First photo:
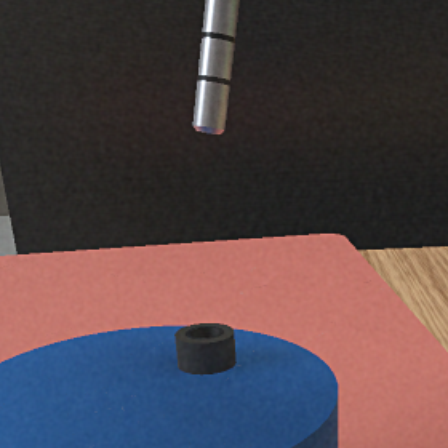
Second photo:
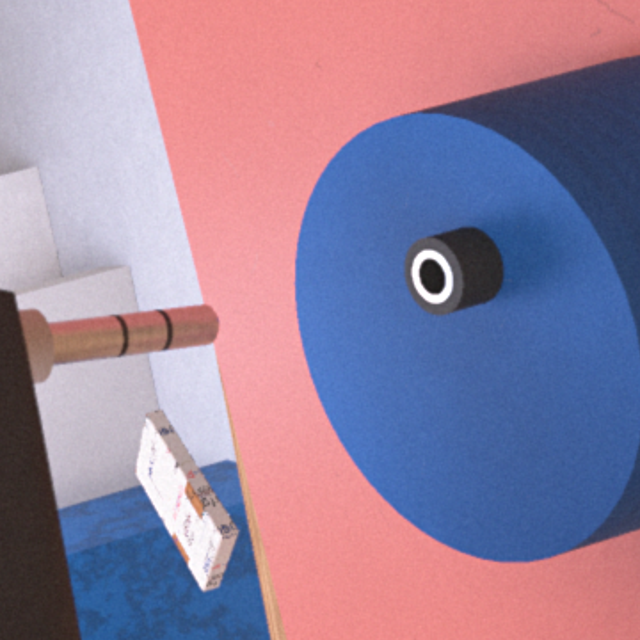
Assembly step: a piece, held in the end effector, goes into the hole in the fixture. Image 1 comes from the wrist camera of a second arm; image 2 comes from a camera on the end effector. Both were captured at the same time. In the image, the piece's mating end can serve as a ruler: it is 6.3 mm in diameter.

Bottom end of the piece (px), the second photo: (210, 324)
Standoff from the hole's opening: 40.5 mm
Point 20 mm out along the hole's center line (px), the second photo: (320, 308)
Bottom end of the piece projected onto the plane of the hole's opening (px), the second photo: (446, 258)
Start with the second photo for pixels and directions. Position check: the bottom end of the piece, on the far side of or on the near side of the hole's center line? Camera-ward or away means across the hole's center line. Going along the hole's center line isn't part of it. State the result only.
Near side
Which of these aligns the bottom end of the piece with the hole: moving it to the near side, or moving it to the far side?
Far side
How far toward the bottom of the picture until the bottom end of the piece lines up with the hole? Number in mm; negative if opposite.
2.2
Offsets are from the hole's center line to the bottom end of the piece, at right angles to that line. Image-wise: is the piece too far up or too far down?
Too far up
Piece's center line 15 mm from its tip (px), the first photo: (217, 50)
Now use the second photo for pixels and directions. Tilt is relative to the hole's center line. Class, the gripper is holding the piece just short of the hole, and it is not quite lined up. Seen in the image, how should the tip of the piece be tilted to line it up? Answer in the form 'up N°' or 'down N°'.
up 7°
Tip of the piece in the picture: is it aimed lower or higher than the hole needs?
lower
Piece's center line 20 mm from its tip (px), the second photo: (96, 338)
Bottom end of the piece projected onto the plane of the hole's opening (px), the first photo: (222, 327)
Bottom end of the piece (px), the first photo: (208, 133)
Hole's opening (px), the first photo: (204, 332)
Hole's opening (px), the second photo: (432, 276)
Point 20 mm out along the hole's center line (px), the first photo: (196, 241)
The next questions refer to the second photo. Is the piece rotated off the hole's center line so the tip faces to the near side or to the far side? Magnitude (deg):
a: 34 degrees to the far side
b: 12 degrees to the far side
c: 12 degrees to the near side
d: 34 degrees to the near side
b
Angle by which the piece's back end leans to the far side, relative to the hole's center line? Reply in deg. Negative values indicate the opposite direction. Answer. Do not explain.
-12
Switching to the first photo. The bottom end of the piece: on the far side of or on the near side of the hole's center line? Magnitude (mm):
2.7 mm to the far side
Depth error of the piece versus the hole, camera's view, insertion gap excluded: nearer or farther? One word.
farther
